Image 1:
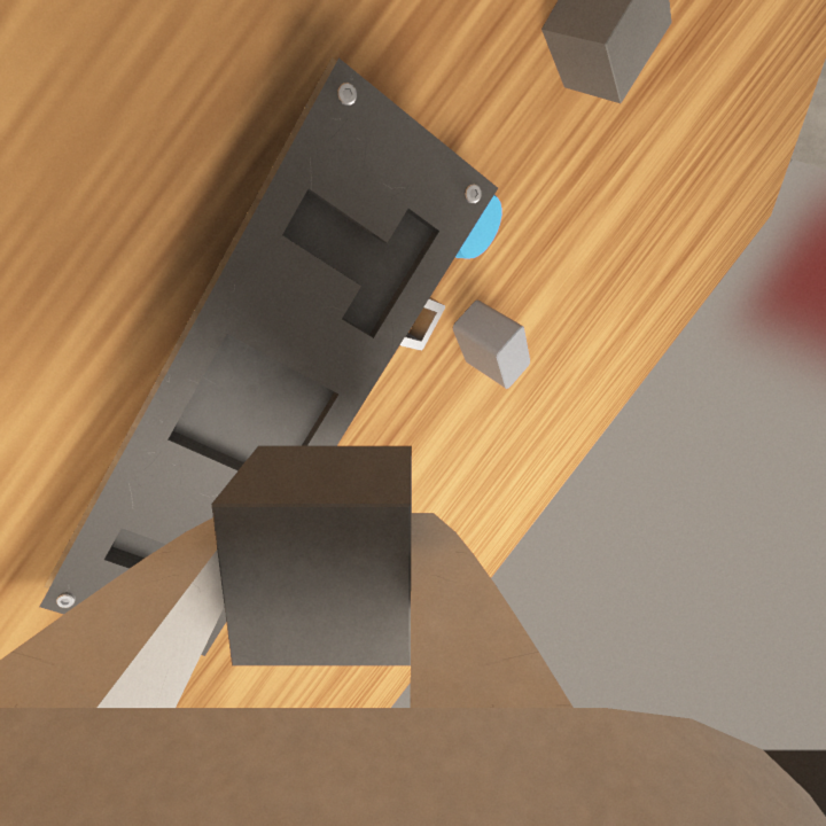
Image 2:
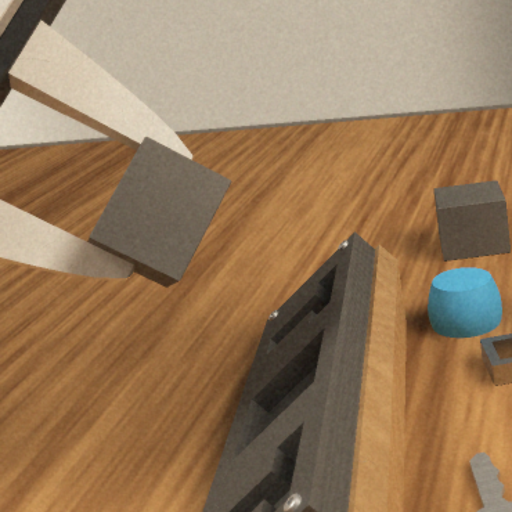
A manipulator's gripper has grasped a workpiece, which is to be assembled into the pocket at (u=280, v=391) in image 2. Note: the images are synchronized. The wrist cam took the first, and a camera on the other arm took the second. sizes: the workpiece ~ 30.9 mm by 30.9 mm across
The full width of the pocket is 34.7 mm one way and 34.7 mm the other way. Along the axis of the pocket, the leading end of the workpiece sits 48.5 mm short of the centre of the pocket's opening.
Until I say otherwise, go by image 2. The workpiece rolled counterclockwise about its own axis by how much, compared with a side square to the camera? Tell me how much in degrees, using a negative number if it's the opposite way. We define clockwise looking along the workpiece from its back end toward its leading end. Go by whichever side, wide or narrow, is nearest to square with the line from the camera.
+9
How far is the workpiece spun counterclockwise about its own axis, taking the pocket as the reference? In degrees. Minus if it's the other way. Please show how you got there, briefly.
Across its leading end, its midline runs from (173, 284) to (223, 189)
Matched to the pocket, that would run from (174, 278) to (224, 192)
So it's rolled about 33° counterclockwise
Answer: +33
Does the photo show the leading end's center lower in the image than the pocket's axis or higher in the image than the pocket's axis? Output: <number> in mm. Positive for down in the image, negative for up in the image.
-19.4
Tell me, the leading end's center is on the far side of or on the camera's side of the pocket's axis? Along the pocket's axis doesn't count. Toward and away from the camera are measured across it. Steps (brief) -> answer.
Image 2: leading end at (198, 236), pocket at (280, 391)
Image 1: leading end at (338, 514), pocket at (255, 416)
Let g be the gap along the axis, d the offset away from image 2's camera, and s the offset downward in image 2
s ≈ -19.4 mm
In image 2 it looks 46.1 mm out along the axis: 0.97 g + 0.24 d + 0.01 s = 46.1
In image 1 it looks 17.9 mm out along the axis: 0.34 g - 0.94 d + 0.09 s = 17.9
Solving: g = 48.6 mm, d = -3.3 mm
Answer: camera's side
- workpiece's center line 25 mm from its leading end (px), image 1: (317, 587)
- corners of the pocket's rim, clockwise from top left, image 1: (227, 333), (339, 394), (280, 489), (167, 439)
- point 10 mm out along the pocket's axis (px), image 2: (255, 370)
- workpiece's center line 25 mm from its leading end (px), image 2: (117, 195)
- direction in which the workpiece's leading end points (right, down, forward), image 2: [0.84, 0.46, 0.27]
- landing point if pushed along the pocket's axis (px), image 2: (324, 341)
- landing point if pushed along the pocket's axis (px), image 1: (322, 431)
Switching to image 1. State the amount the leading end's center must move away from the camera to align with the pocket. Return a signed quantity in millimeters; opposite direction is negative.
-5.2
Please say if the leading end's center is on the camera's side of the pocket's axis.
no
